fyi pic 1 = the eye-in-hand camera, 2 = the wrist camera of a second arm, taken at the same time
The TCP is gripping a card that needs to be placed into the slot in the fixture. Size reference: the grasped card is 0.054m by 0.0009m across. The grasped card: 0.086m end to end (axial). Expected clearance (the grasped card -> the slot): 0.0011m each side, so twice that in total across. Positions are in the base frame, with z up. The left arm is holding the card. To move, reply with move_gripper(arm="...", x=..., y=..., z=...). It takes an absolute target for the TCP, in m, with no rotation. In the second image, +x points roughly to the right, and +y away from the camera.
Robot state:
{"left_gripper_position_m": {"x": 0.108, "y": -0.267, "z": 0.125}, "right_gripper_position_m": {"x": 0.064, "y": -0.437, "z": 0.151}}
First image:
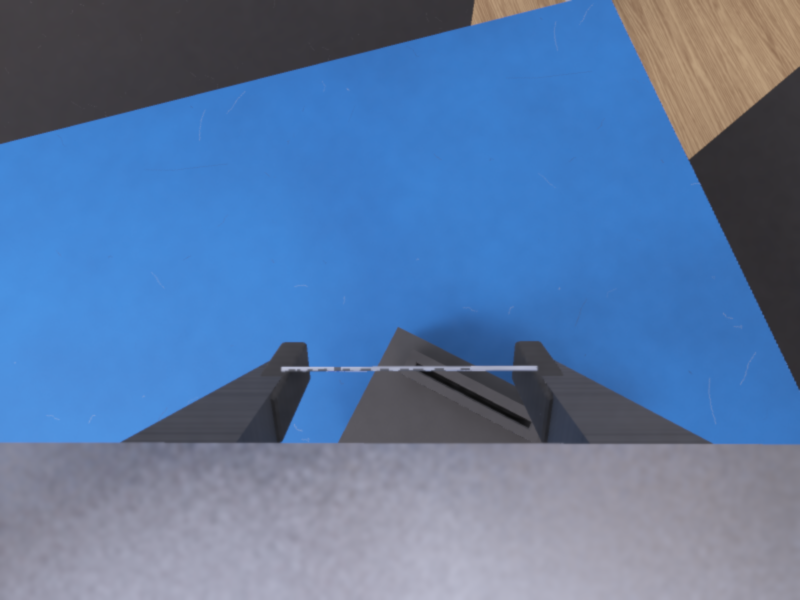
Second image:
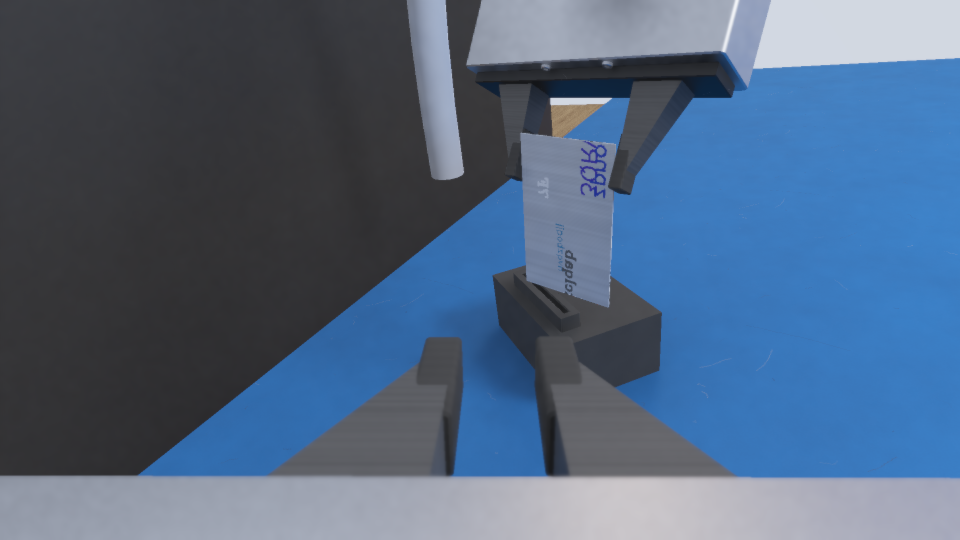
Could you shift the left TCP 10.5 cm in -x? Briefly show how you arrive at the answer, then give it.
Now at {"x": 0.108, "y": -0.267, "z": 0.125}
Move by {"x": -0.105, "y": 0.000, "z": 0.000}
x: 0.108 - 0.105 = 0.003
y: -0.267 + 0.000 = -0.267
z: 0.125 + 0.000 = 0.125
Final answer: move_gripper(arm="left", x=0.003, y=-0.267, z=0.125)
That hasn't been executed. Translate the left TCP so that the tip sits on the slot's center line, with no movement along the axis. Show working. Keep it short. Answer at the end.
Now at {"x": 0.108, "y": -0.267, "z": 0.125}
Move by {"x": -0.009, "y": 0.024, "z": 0.000}
x: 0.108 - 0.009 = 0.099
y: -0.267 + 0.024 = -0.243
z: 0.125 + 0.000 = 0.125
Final answer: move_gripper(arm="left", x=0.099, y=-0.243, z=0.125)
